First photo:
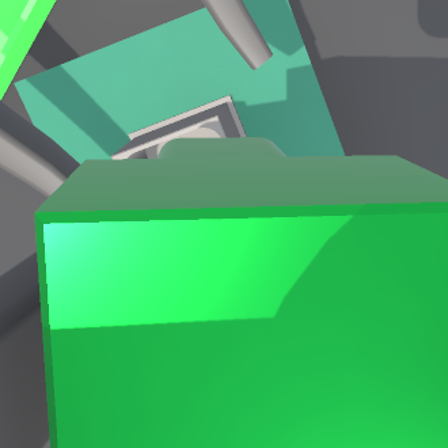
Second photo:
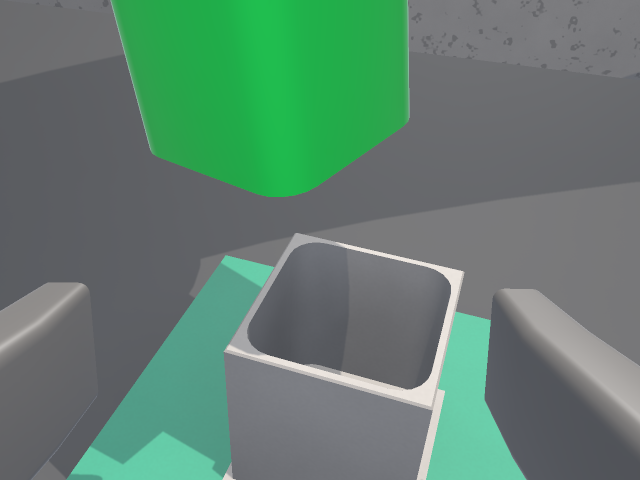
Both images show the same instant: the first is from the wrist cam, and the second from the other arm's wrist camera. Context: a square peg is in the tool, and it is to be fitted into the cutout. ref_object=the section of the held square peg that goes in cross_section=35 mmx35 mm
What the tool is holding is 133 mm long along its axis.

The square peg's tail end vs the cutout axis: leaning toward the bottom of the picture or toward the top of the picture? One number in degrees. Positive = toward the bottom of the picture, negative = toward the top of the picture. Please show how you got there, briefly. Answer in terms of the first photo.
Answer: Tip at x=220, y=197
50 mm back along its center line: x=230, y=240
If it were straight, that would be at x=201, y=250
The difference has a component of 9.9 px toward the top of the picture
At about 4.28 px/mm, that's 9.9 / 4.28 = 2.3 mm
Its tail end leans asin(2.3 / 50) = 3° that way, so its tip points toward the bottom of the picture
Final answer: -3

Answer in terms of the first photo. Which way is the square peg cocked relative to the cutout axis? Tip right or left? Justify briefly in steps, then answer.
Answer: Tip at x=220, y=197
50 mm back along its center line: x=230, y=240
If it were straight, that would be at x=201, y=250
The difference has a component of 29.4 px right
At about 4.49 px/mm, that's 29.4 / 4.49 = 6.5 mm
Its tail end leans asin(6.5 / 50) = 7° that way, so its tip points left
Final answer: left

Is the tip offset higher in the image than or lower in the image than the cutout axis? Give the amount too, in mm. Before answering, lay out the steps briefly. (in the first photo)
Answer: Tip at x=220, y=197, cutout at x=186, y=188
Gap along the axis ≈ 36.0 mm
Pushed straight in, it lands at x=229, y=172
Its miss has a component of 15.9 px toward the top of the picture
Scale that way ≈ 2.88 px/mm
Offset = 15.9 / 2.88 = 5.5 mm
Final answer: 5.5 mm higher

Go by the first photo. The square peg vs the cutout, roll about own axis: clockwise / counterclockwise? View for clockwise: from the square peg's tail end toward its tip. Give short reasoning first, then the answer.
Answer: Across its tip, its midline runs from x=159, y=199 to x=280, y=196
Matched to the cutout, that would run from x=164, y=220 to x=276, y=175
So it's rolled about 21° clockwise
Final answer: clockwise

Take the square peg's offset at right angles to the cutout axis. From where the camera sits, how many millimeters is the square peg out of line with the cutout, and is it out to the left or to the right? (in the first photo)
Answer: 14.8 mm, to the right

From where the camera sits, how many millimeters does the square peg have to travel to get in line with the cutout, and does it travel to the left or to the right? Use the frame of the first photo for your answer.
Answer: 14.8 mm, to the left
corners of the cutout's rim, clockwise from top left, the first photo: x=117, y=159, x=214, y=121, x=253, y=217, x=159, y=252
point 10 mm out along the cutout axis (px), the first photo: x=182, y=195
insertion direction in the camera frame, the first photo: [-0.02, -0.24, 0.97]
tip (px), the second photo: x=280, y=130
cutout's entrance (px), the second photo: x=353, y=307
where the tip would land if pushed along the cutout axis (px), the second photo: x=279, y=288
